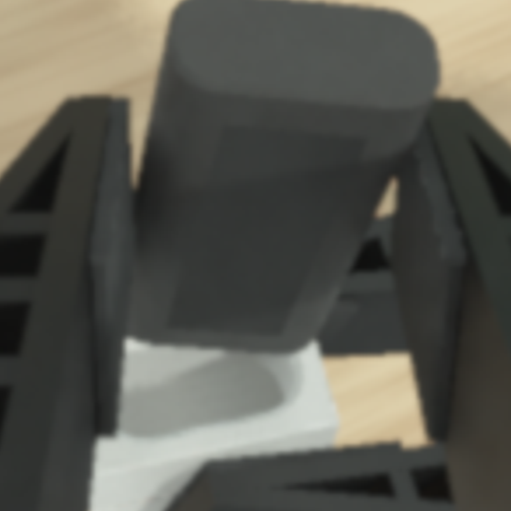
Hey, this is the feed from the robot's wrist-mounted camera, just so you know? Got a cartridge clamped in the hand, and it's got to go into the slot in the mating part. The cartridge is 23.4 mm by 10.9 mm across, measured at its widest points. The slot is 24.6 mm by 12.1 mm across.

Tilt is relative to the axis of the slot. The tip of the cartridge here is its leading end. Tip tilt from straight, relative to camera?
2° toward the camera.

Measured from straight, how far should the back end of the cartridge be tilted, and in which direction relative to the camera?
2°, toward the camera

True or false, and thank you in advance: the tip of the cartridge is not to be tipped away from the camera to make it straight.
False

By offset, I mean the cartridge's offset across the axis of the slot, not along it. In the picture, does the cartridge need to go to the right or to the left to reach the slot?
It needs to go to the left.

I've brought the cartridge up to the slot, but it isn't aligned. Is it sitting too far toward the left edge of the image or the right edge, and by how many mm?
The right edge, 1.4 mm

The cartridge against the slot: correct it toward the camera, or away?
away

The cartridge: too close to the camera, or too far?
Too close

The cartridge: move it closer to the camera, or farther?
Farther

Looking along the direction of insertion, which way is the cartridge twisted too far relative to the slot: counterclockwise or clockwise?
clockwise

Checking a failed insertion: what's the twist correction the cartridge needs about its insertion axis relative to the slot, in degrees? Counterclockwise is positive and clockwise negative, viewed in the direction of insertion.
14°

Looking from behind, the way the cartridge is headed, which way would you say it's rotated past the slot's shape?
Clockwise.

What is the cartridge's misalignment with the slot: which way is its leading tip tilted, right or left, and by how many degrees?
Left, 7 degrees

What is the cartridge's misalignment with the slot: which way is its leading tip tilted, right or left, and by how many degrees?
Left, 7 degrees
